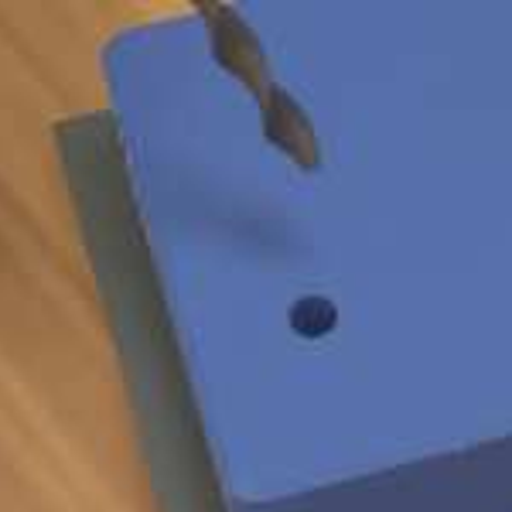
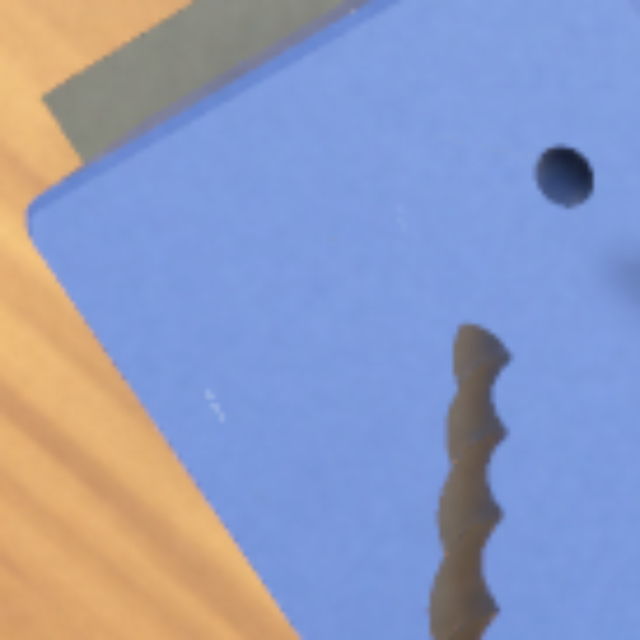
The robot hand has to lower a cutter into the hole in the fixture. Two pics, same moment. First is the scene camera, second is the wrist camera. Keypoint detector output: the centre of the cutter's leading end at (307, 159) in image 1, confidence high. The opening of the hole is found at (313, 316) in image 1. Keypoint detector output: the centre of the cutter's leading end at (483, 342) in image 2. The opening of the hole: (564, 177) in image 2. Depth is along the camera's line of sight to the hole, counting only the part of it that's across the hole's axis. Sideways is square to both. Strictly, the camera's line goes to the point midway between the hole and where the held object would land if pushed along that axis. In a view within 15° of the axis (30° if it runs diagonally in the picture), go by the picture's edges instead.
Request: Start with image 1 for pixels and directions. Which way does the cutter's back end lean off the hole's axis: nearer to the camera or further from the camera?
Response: Further
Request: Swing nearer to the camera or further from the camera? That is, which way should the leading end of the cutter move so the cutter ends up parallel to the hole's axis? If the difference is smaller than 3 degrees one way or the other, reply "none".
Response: Further
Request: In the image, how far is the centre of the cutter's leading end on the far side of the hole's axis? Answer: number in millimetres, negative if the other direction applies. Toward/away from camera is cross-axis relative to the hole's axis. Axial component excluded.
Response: 4
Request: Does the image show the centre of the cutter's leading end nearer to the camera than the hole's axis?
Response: No
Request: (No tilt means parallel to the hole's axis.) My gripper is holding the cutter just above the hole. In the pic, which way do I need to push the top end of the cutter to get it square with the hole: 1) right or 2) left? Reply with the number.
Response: 1
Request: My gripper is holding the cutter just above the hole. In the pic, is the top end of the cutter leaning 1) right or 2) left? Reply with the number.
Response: 2
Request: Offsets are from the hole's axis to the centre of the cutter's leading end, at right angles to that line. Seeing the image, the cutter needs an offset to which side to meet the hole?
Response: The left
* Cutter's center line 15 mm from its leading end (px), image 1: (219, 24)
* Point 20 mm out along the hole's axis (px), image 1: (286, 163)
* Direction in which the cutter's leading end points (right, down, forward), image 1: [0.38, 0.49, 0.79]
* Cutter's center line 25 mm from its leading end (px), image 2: (466, 581)
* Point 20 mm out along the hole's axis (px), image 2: (435, 312)
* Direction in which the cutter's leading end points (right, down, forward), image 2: [0.00, -0.64, 0.77]
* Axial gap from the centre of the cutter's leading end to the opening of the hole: 14 mm
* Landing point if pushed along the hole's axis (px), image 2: (570, 245)
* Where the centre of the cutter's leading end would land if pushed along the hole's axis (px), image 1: (325, 269)
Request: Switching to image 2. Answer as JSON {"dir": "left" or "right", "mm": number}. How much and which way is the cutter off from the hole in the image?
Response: {"dir": "right", "mm": 3}
